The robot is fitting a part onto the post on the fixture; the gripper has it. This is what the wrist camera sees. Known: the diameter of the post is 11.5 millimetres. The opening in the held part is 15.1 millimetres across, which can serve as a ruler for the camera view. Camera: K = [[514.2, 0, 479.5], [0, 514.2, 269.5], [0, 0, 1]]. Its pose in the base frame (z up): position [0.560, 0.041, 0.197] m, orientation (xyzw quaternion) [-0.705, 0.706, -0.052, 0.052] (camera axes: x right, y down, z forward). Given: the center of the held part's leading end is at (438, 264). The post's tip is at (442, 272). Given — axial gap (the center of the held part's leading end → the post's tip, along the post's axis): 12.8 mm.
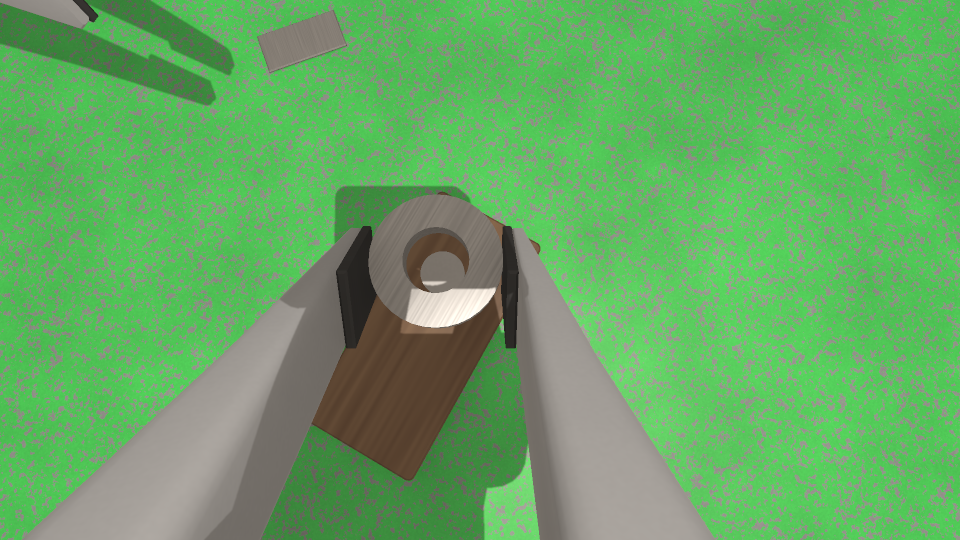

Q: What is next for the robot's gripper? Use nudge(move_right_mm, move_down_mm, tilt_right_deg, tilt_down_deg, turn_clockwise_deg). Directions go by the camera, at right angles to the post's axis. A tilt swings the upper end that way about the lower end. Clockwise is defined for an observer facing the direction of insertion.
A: nudge(0.1, 0.3, 0, 0, 0)
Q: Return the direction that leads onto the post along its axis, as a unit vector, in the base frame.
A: [0.00, 0.00, -1.00]
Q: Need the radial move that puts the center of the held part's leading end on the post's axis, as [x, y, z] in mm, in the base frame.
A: [-0.3, -0.1, 0.0]
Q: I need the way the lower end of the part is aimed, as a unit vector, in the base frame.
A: [0.00, 0.00, -1.00]
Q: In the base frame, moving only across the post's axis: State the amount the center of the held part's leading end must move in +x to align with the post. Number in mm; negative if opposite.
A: -0.3
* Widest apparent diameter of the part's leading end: 128 px
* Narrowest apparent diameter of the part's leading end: 125 px
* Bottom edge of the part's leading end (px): (437, 328)
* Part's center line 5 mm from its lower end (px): (436, 260)
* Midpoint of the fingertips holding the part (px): (438, 260)
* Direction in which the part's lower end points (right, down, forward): [0.00, 0.15, 0.99]
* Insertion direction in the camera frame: [0.00, 0.15, 0.99]
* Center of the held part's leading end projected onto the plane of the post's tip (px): (442, 271)
